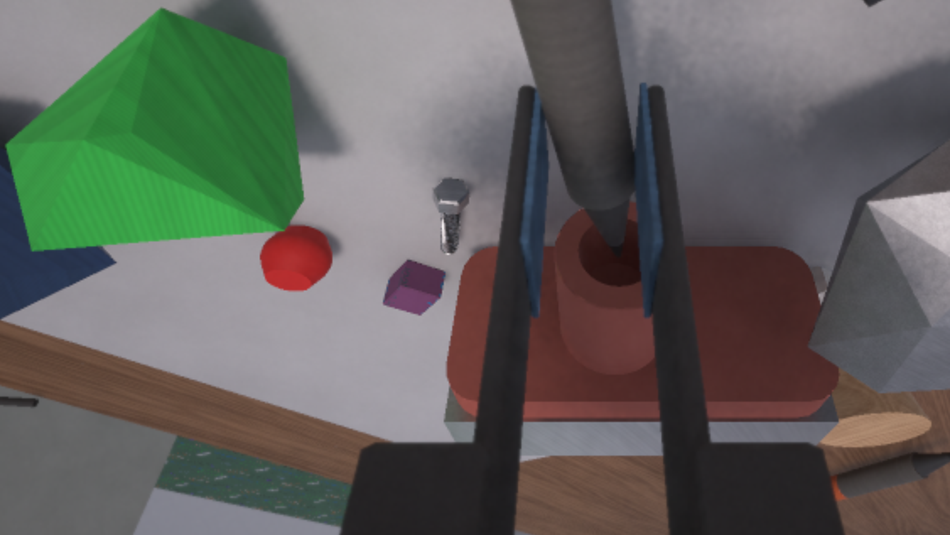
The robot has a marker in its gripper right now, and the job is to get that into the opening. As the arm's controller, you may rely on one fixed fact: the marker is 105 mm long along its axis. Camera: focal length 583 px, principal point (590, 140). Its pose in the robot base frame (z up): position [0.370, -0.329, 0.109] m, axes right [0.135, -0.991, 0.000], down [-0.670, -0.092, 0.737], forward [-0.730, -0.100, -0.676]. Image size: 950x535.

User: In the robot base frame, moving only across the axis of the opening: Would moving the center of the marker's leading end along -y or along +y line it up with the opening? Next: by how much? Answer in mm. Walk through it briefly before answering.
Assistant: Move right ≈ -0.2 mm, along [0.13, -0.99, 0.09]
Move to the far side ≈ 2.5 mm, along [0.01, -0.09, -1.00]
y: -0.2 × -0.99 + 2.5 × -0.09 = 0.0 mm
Answer: 0.0 mm
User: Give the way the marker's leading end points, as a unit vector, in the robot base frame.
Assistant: [-0.96, -0.29, 0.01]
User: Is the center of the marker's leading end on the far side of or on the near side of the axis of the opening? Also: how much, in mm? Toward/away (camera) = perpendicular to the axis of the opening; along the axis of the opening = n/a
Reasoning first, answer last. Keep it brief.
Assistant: Leading end at (618, 254), opening at (617, 250)
Gap along the axis ≈ 2.0 mm
Pushed straight in, it lands at (618, 259)
Its miss has a component of 8.5 px to the near side
Scale that way ≈ 3.38 px/mm
Offset = 8.5 / 3.38 = 2.5 mm
Answer: near side, 2.5 mm
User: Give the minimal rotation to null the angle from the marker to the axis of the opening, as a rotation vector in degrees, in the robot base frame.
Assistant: [0, 0, -9]
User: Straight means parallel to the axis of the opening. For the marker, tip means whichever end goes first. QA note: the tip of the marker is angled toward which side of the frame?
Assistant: Right
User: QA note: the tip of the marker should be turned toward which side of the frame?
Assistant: Left
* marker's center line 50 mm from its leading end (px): (587, 116)
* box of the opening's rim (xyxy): [578, 217, 657, 286]
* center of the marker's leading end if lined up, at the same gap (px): (618, 246)
